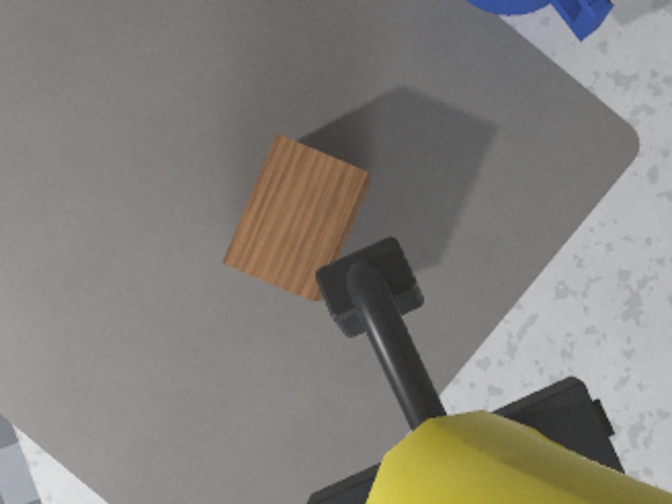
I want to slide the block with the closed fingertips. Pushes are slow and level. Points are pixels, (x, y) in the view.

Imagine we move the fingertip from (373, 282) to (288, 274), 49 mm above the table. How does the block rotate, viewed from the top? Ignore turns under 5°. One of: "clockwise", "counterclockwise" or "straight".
clockwise
